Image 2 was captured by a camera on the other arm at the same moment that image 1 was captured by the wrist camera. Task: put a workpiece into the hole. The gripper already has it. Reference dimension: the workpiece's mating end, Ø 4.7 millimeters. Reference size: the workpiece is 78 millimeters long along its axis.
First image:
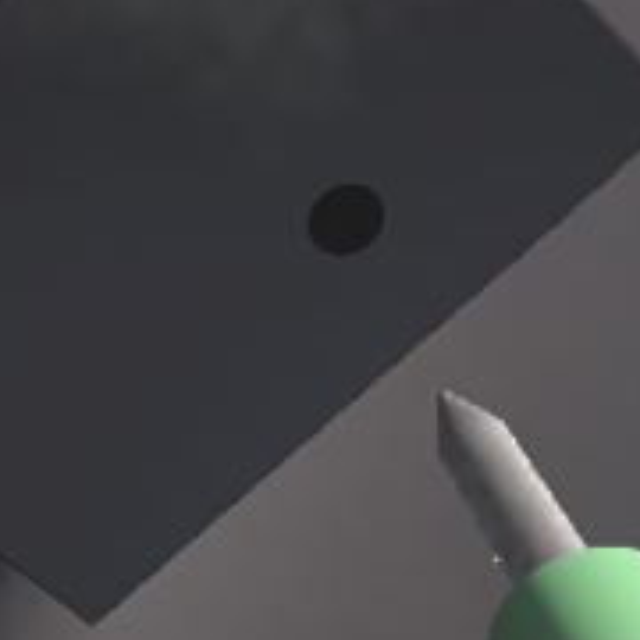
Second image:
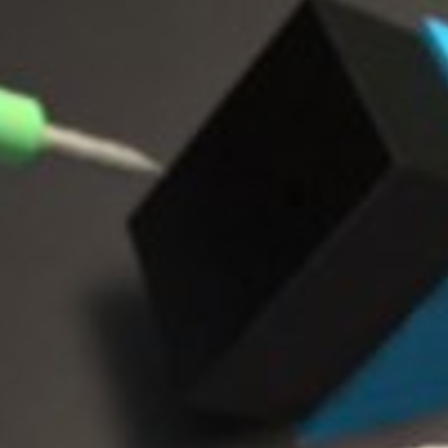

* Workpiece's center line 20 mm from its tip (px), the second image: [66, 145]
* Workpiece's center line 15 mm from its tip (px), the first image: [510, 505]
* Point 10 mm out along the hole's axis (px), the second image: [250, 189]
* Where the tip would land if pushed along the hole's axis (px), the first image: [343, 234]
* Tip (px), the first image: [443, 395]
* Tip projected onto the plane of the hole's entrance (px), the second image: [289, 208]
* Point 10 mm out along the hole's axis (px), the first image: [375, 266]
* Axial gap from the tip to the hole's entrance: 29.9 mm
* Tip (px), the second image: [162, 172]
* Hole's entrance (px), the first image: [345, 220]
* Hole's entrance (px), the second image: [291, 201]
